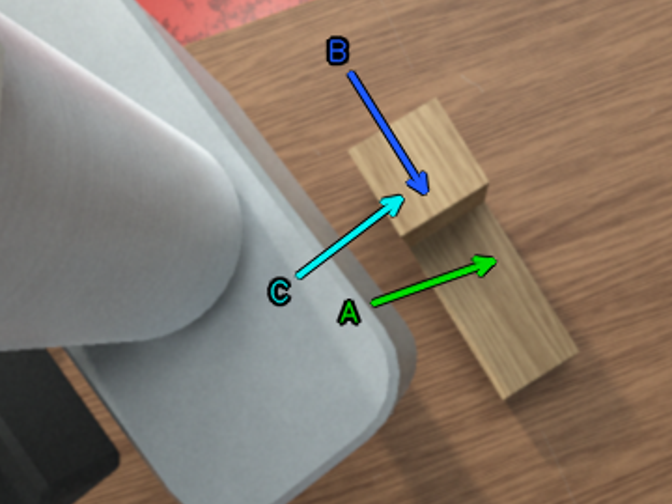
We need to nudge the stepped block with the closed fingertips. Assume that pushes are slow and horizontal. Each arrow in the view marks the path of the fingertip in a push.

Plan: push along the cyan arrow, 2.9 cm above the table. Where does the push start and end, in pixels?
From (299, 275) to (399, 198)

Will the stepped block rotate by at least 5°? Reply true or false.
true
